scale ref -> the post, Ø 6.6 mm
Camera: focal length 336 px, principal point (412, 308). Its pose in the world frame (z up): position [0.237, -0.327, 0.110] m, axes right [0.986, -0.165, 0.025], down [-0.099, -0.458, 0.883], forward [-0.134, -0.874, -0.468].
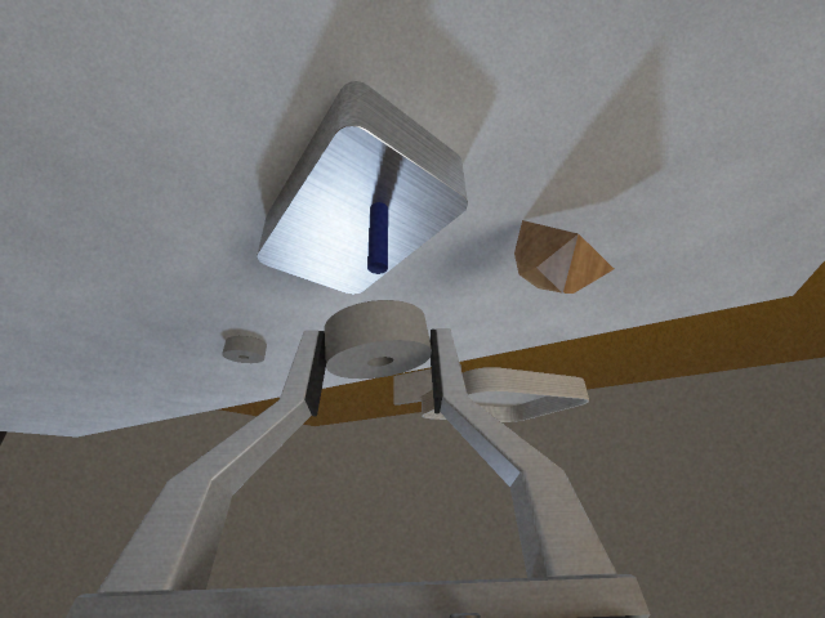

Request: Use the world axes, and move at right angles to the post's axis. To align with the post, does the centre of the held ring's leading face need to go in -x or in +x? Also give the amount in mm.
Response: +x, 1.9 mm

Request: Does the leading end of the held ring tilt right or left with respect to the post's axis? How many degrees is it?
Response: Left, 8 degrees

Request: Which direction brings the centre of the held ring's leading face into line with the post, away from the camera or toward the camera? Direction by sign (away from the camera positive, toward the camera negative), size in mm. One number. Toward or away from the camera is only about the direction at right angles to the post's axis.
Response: -6.9

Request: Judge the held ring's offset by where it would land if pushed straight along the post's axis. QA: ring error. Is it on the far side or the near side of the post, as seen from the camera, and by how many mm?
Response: Far side, 6.9 mm

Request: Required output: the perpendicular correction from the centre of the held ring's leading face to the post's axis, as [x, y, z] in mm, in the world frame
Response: [1.9, 6.6, 0.0]

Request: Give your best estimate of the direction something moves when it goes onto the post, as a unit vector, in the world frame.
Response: [0.00, 0.00, -1.00]

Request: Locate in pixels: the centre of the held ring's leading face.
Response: (375, 324)

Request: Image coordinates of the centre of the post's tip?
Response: (377, 268)

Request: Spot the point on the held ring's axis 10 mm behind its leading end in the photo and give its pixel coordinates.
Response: (379, 354)

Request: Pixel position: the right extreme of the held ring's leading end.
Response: (424, 319)

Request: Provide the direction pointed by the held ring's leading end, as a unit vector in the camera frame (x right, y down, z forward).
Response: [-0.16, -0.87, 0.46]

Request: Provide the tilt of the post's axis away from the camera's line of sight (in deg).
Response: 55 degrees

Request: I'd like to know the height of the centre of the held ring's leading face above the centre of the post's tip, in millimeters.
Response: 16.9 mm

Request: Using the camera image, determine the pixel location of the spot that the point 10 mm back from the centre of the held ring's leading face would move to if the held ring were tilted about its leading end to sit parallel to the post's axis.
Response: (374, 354)

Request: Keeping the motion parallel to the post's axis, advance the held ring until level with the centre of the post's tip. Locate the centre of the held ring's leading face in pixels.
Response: (377, 279)
